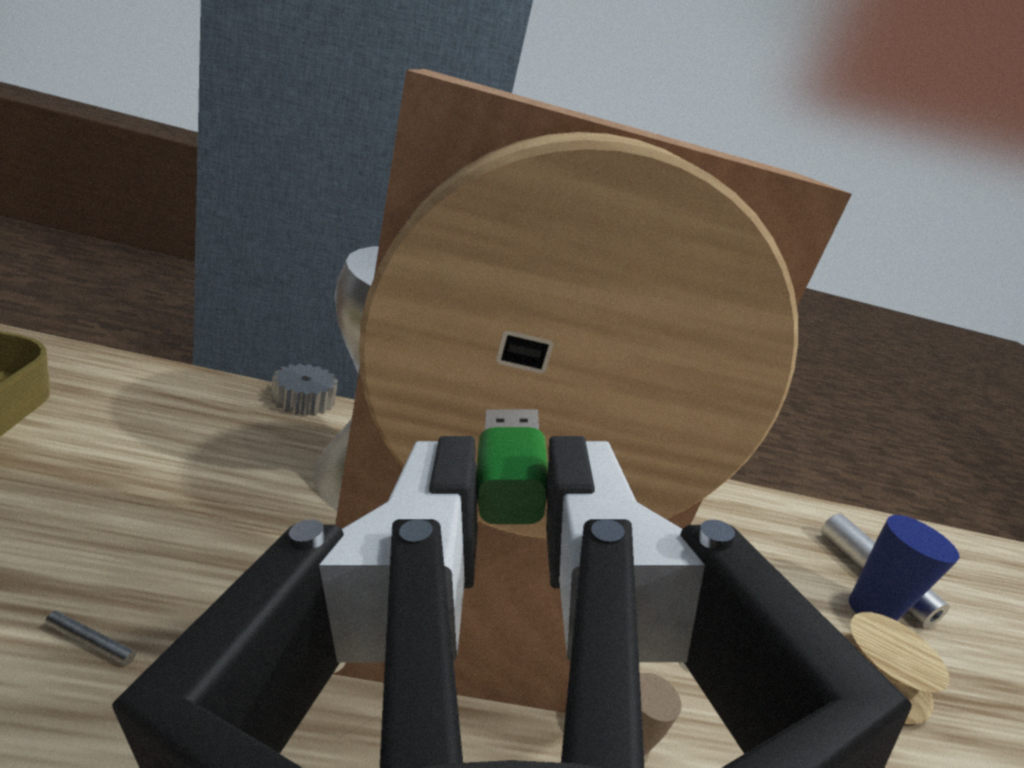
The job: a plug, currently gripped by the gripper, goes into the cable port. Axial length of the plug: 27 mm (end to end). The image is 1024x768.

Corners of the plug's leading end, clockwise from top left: [486, 409], [537, 409], [537, 437], [486, 437]
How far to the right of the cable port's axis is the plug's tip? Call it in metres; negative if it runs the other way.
-0.003
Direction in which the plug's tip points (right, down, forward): [0.00, -0.46, 0.89]
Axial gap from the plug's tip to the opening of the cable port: 0.038 m
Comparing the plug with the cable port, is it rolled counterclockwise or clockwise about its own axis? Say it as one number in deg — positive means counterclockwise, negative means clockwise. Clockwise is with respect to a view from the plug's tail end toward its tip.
14.2
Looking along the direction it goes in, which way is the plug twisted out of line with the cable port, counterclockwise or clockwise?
It's twisted 14.2° counterclockwise out of line.
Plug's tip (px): [511, 423]
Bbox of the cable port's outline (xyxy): [500, 334, 549, 369]
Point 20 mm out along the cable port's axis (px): [526, 386]
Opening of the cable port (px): [524, 352]
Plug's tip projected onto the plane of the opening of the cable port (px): [511, 352]
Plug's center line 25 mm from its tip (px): [511, 494]
